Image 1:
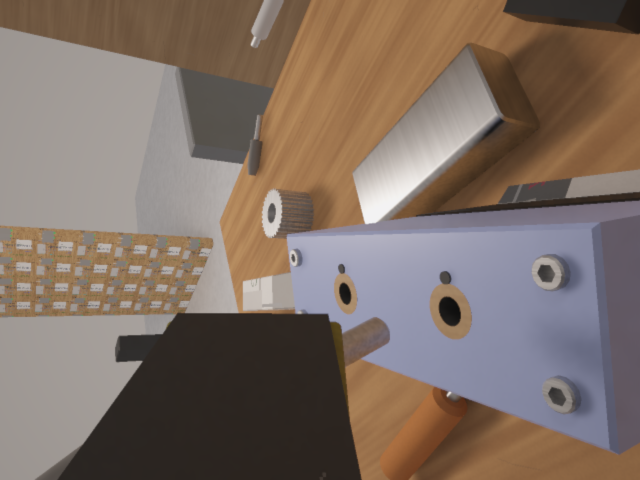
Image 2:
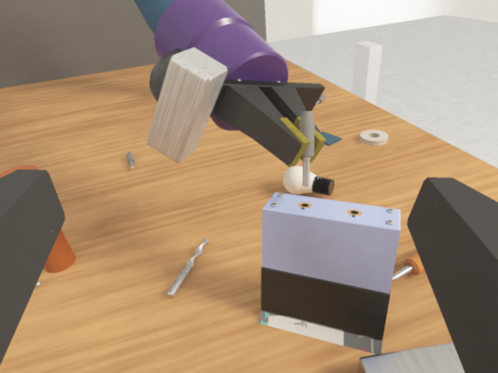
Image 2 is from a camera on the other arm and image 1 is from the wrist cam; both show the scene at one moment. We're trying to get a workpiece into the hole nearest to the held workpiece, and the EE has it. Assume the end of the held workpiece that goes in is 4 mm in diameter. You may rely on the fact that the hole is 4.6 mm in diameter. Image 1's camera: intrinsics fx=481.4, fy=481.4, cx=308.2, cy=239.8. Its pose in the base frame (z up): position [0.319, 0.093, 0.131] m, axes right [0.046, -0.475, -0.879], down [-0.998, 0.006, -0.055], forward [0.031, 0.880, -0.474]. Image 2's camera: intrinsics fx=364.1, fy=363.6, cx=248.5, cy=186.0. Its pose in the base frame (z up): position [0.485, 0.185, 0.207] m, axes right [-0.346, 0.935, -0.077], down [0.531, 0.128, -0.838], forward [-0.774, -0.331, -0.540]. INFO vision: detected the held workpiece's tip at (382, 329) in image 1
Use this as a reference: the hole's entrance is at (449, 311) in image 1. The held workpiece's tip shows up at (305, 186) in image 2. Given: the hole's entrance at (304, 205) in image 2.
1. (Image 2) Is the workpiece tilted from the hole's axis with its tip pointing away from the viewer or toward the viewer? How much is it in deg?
Toward, 10 degrees

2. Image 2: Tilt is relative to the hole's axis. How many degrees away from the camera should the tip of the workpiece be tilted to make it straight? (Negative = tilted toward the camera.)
10°

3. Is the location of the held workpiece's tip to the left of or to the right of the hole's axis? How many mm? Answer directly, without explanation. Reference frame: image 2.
0.0 mm

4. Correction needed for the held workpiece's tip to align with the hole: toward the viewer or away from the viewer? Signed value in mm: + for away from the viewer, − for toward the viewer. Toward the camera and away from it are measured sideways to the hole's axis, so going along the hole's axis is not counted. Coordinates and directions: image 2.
0.0

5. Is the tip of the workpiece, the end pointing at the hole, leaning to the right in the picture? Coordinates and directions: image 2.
Yes

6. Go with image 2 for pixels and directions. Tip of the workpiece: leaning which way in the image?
Right
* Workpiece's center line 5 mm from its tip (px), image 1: (355, 343)
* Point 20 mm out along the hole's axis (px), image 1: (335, 341)
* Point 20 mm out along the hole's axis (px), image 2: (306, 174)
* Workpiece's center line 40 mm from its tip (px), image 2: (307, 116)
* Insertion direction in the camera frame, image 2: [0.01, 0.92, 0.39]
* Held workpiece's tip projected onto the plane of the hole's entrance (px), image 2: (304, 205)
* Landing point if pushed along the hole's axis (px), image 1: (449, 311)
